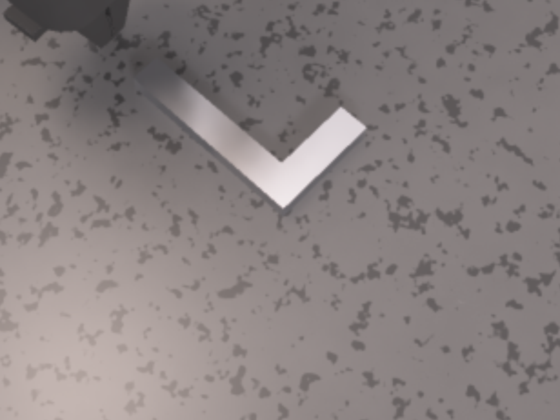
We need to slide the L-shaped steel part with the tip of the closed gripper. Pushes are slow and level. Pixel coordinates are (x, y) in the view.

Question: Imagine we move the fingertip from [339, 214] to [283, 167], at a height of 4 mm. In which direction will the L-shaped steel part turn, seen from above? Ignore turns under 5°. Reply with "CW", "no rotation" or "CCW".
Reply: no rotation
